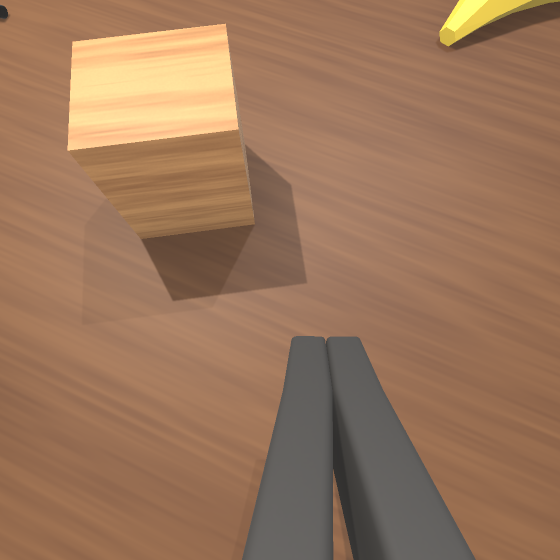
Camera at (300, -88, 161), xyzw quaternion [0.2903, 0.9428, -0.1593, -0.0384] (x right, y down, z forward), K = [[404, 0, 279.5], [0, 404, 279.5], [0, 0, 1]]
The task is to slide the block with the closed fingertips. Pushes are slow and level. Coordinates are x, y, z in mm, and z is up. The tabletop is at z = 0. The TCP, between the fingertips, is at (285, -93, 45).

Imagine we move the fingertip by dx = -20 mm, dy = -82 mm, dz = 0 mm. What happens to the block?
It slides, and turns counterclockwise by about 25° (seen from above).
